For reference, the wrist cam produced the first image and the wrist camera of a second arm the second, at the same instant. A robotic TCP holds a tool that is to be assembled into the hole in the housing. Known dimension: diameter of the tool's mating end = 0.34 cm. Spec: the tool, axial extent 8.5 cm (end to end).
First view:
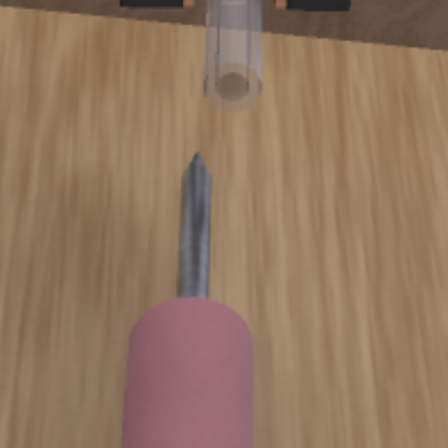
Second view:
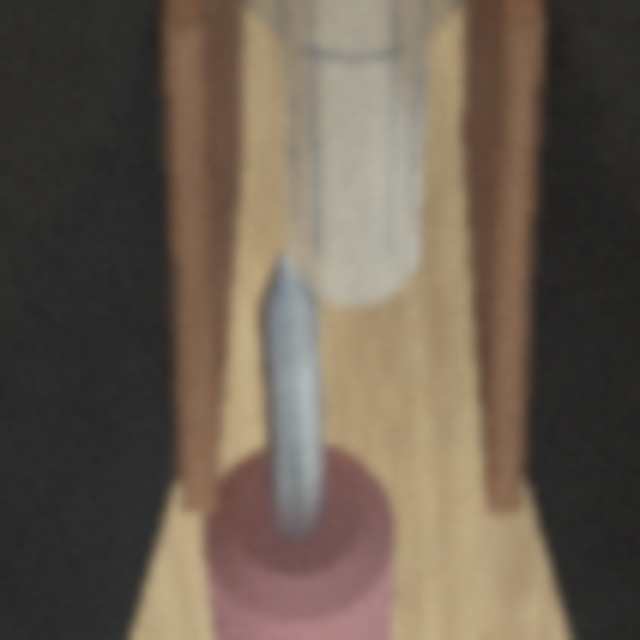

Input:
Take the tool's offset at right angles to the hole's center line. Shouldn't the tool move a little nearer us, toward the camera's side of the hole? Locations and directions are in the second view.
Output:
Yes
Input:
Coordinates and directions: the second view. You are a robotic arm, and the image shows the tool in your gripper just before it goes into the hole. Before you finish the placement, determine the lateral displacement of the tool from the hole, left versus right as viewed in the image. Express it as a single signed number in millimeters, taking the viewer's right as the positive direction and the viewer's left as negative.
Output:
-3 mm
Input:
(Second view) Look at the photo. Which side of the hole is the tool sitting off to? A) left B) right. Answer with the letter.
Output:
A
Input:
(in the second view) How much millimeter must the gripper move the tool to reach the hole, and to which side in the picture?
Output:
3 mm to the right
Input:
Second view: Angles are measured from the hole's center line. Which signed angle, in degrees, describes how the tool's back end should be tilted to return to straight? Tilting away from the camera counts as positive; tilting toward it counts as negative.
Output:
+3°
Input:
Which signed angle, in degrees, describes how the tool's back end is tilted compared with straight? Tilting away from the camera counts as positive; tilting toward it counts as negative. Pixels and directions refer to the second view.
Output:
-3°
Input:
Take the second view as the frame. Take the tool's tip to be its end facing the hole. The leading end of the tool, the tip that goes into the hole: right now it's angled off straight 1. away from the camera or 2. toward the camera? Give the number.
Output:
1
